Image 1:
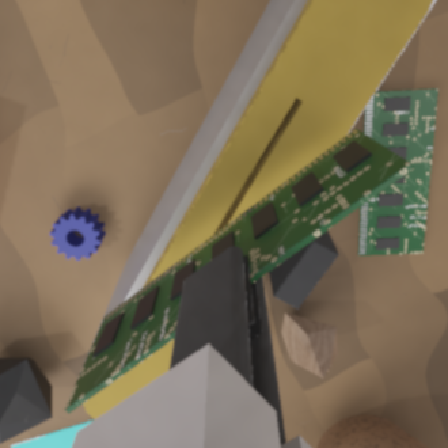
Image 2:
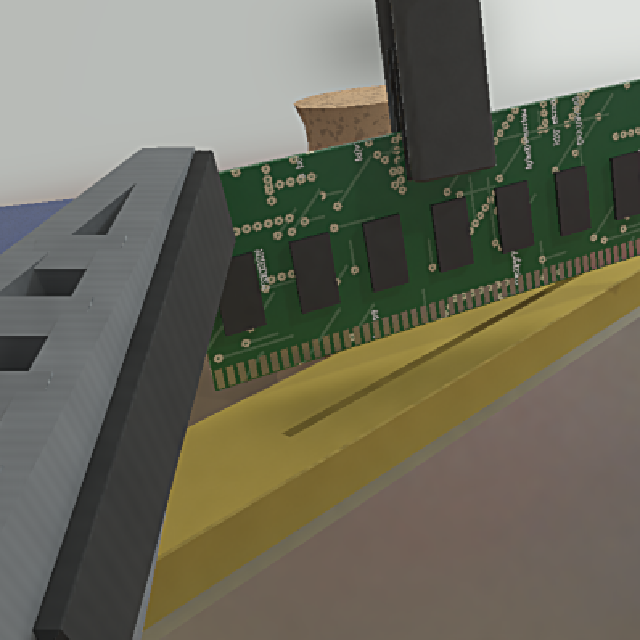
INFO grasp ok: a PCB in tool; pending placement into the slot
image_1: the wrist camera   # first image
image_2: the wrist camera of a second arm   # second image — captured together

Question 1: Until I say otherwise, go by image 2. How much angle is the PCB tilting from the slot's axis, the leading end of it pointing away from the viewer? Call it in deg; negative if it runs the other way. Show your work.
Leading end at [461, 311]
20 mm back along its center line: [449, 217]
If it were straight, that would be at [451, 215]
The difference has a component of 1.2 px toward the viewer
At about 1.36 px/mm, that's 1.2 / 1.36 = 0.9 mm
Its tail end leans asin(0.9 / 20) = 3° that way, so its leading end points away from the viewer
Final answer: 3
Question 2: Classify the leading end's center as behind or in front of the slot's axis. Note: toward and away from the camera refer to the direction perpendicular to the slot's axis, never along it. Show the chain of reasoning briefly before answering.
Image 2: leading end at [461, 311], slot at [479, 328]
Image 1: leading end at [224, 229], slot at [217, 233]
Let g be the gap along the axis, d the offset away from image 2's camera, and s the offset to the right in image 2
s ≈ -3.3 mm
In image 2 it looks 3.7 mm out along the axis: 0.92 g + 0.38 d = 3.7
In image 1 it looks -1.5 mm out along the axis: 0.45 g + 0.85 d + 0.26 s = -1.5
Solving: g = 5.5 mm, d = -3.7 mm
Final answer: In front
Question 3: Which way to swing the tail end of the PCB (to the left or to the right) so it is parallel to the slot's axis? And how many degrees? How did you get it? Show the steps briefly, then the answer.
Leading end at [461, 311]
20 mm back along its center line: [449, 217]
If it were straight, that would be at [451, 215]
The difference has a component of 1.8 px to the left
At about 5.1 px/mm, that's 1.8 / 5.1 = 0.4 mm
Its tail end leans asin(0.4 / 20) = 1° that way, so its leading end points to the right
Final answer: 1 deg right
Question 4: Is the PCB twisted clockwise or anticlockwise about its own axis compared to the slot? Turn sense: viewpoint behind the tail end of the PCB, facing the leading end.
Clockwise
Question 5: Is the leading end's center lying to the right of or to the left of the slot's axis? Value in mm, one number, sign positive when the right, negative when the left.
-3.3
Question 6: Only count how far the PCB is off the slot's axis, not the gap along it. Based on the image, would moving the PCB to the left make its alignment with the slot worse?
Yes
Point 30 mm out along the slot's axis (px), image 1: [215, 286]
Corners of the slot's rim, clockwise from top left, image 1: [292, 103], [299, 107], [155, 342], [149, 339]
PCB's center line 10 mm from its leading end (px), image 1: [224, 243]
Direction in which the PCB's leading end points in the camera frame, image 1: [0.00, -0.26, 0.97]
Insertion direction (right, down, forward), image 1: [0.01, -0.30, 0.95]
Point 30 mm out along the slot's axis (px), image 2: [464, 187]
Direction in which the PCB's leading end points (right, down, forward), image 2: [0.12, 0.96, 0.25]
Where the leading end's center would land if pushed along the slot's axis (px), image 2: [464, 336]
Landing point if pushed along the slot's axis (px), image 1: [224, 221]
